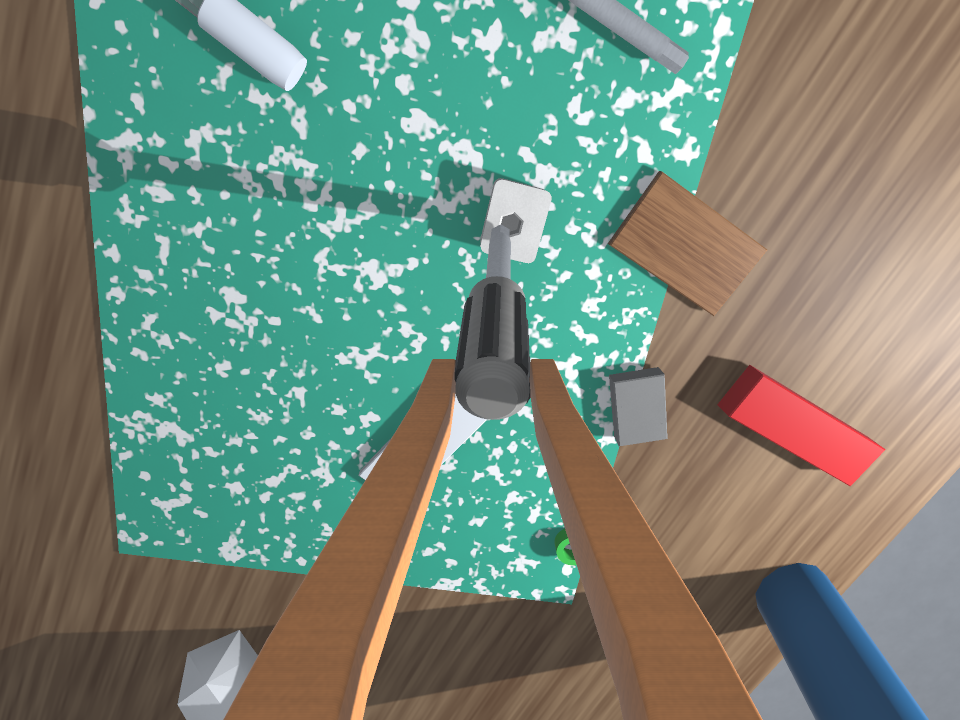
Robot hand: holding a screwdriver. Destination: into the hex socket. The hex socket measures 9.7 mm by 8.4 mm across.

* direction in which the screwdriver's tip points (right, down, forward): [0.03, -0.56, 0.83]
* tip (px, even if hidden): (500, 233)
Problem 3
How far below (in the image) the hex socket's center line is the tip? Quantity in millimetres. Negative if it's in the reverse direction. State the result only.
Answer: +3
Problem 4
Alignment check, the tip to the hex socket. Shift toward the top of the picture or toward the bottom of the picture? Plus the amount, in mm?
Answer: 3 mm up
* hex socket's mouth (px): (510, 225)
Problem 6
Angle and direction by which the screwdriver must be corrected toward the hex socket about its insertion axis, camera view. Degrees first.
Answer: 14° clockwise
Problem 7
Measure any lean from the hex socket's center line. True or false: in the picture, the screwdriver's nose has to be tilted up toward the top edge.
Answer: False
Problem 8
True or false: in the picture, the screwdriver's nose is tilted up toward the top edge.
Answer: True
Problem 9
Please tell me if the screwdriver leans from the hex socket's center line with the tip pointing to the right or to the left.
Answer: right
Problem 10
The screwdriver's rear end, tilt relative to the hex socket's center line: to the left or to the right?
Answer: left
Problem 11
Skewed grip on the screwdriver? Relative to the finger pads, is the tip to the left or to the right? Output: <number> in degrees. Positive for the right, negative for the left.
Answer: +2
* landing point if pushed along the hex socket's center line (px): (500, 232)
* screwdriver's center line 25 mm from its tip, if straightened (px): (503, 243)
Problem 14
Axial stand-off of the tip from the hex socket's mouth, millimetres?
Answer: Hard to tell from nearly end-on: roughly 0 to 22 mm. A side view would help.
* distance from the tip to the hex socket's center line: 6 mm
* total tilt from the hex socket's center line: 14 degrees
